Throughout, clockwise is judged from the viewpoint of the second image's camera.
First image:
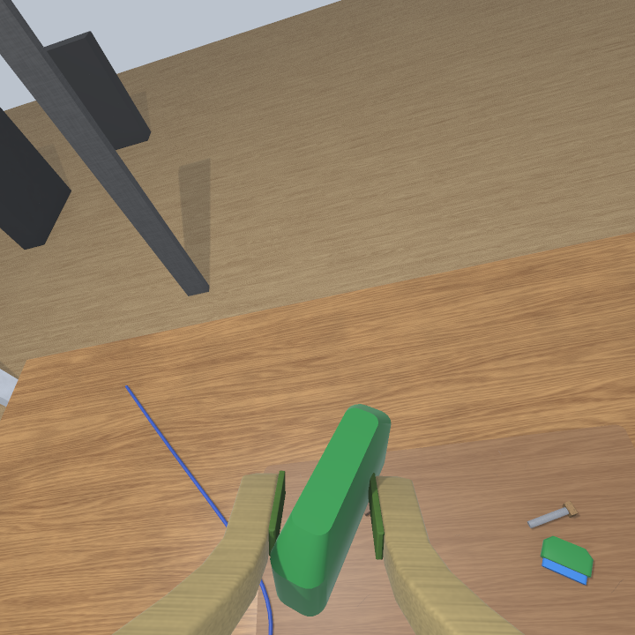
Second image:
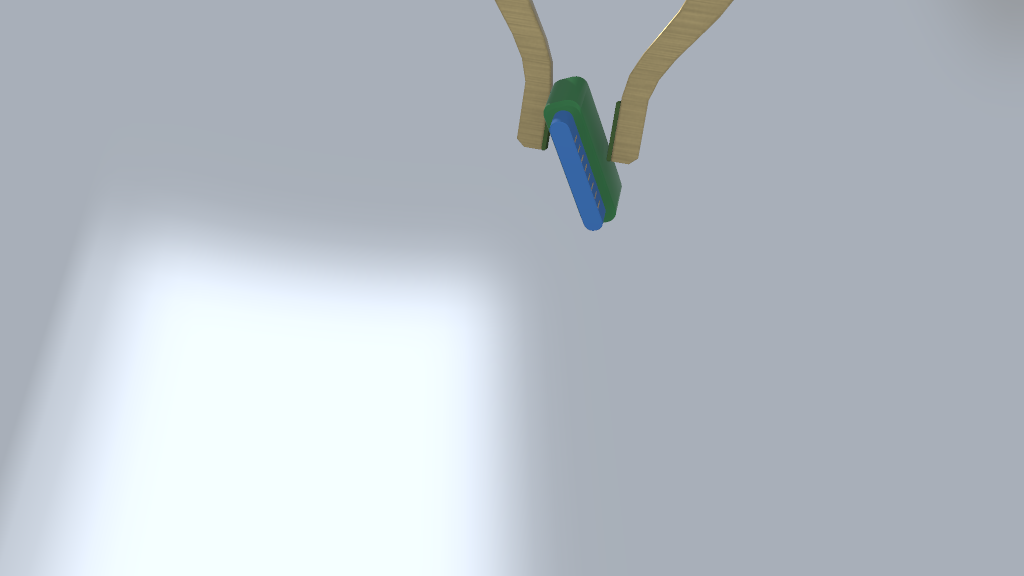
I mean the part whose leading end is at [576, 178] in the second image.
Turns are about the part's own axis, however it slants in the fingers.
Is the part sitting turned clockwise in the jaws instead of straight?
no

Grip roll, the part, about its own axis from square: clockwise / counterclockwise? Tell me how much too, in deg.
24° counterclockwise
